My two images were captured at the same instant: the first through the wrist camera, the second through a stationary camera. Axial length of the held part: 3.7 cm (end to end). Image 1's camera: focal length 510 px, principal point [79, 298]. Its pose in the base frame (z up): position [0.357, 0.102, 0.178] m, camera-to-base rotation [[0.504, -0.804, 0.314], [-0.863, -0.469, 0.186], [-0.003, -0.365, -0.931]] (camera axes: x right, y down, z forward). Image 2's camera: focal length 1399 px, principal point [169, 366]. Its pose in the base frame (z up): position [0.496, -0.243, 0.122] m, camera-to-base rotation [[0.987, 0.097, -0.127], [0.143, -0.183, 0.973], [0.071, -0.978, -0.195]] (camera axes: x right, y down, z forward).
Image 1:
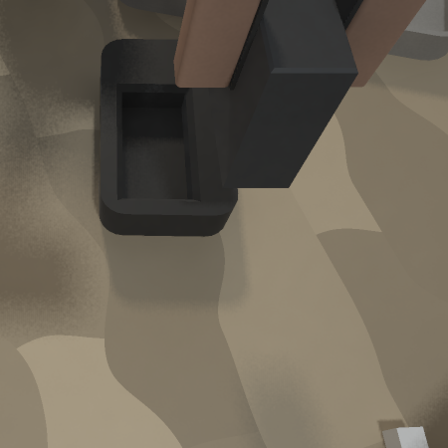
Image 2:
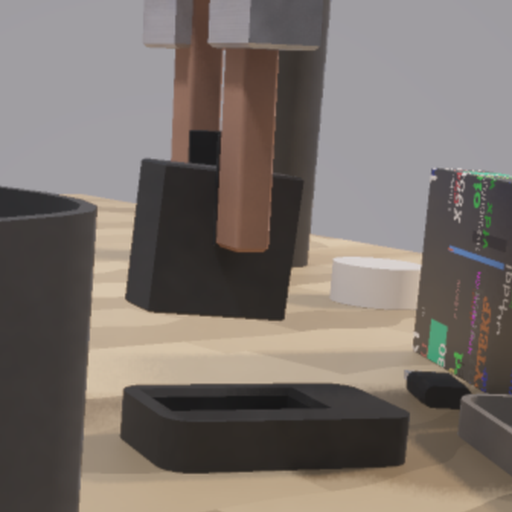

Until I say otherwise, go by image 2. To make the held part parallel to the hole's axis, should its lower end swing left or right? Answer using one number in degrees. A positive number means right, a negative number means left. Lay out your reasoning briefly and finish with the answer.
Lower end at [204, 311]
10 mm back along its center line: [209, 273]
If it were straight, that would be at [207, 273]
The difference has a component of 2.0 px right
At about 3.92 px/mm, that's 2.0 / 3.92 = 0.5 mm
Its top leans asin(0.5 / 10) = 3° that way, so its lower end points left
So: 3
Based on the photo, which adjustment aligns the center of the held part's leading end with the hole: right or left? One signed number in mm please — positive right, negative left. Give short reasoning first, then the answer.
Lower end at [204, 311], hole at [234, 398]
Gap along the axis ≈ 27.5 mm
Pushed straight in, it lands at [196, 416]
Its miss has a component of 36.9 px left
Scale that way ≈ 3.72 px/mm
Offset = 36.9 / 3.72 = 9.9 mm
So: 9.9
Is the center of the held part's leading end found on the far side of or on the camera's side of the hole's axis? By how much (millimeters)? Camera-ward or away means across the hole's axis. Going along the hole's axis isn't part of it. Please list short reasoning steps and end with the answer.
Image 2: lower end at [204, 311], hole at [234, 398]
Image 1: lower end at [244, 132], hole at [156, 139]
Let g be the gap along the axis, d the offset away from image 2's camera, and s the offset to the right in image 2
s ≈ -9.9 mm
In image 2 it looks 21.4 mm out along the axis: 0.98 g + 0.21 d = 21.4
In image 1 it looks 22.7 mm across the axis (right is positive): -0.98 d + 0.21 s = 22.7
Solving: g = 27.3 mm, d = -25.3 mm
So: 25.3 mm to the camera's side
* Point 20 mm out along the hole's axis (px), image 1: [165, 95]
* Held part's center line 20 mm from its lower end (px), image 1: [270, 70]
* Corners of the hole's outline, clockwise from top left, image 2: [147, 390], [287, 388], [323, 406], [176, 409]
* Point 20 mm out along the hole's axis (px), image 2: [240, 327]
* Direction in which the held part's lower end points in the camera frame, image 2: [-0.12, 0.98, 0.18]
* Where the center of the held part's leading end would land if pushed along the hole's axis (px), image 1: [218, 189]
